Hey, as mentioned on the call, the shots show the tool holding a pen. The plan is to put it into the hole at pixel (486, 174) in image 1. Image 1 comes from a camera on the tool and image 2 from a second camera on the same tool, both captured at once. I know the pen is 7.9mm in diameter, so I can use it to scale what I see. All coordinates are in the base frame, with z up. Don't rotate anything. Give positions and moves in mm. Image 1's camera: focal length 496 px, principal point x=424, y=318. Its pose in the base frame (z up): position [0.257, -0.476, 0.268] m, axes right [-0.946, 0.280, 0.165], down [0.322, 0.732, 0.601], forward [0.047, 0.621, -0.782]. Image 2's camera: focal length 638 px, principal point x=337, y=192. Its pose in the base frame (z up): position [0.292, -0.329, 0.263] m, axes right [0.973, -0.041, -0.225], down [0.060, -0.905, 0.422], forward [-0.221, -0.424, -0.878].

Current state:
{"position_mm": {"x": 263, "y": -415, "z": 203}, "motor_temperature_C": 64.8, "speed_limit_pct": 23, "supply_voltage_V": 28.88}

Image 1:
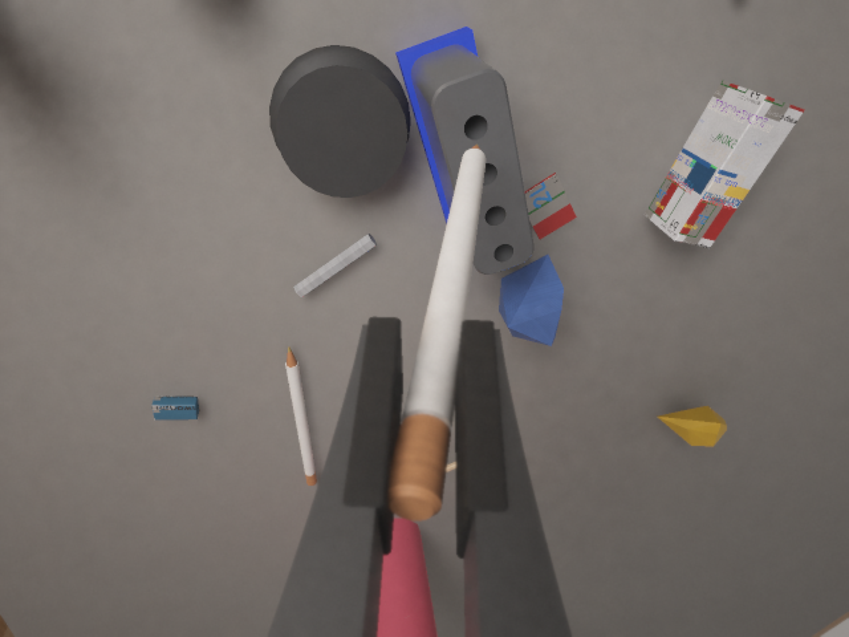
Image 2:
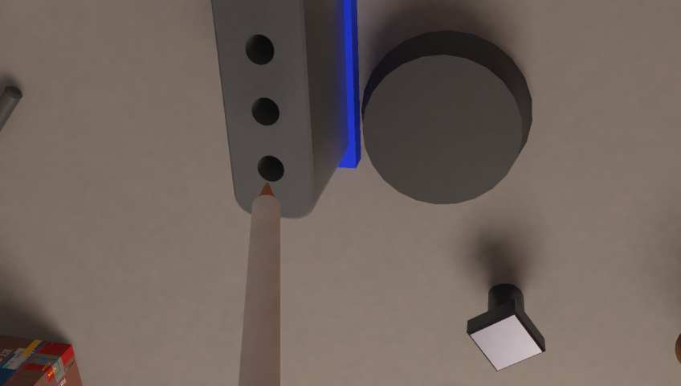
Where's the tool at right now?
{"x": 263, "y": -415, "z": 203}
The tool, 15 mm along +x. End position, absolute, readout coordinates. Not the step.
{"x": 278, "y": -415, "z": 203}
